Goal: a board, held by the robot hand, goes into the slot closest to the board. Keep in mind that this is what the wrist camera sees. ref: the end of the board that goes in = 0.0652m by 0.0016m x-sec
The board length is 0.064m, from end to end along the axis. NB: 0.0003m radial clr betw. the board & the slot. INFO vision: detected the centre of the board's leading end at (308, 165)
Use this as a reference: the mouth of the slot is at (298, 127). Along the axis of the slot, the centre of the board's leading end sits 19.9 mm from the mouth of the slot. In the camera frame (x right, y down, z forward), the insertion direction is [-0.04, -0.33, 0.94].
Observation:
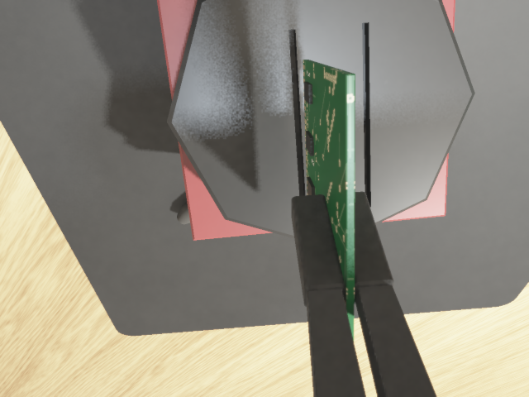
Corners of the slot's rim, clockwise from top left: (288, 31), (295, 30), (306, 212), (300, 212)
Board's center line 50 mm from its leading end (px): (337, 223)
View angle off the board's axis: 16°
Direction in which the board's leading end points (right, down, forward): [-0.04, -0.32, 0.95]
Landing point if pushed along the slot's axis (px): (301, 150)

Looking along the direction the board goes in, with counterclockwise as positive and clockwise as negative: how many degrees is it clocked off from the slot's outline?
-2°

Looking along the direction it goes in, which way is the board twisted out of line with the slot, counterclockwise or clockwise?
It's twisted 2° clockwise out of line.

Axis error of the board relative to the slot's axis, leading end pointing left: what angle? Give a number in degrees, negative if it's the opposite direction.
0

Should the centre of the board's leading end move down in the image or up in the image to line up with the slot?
Up
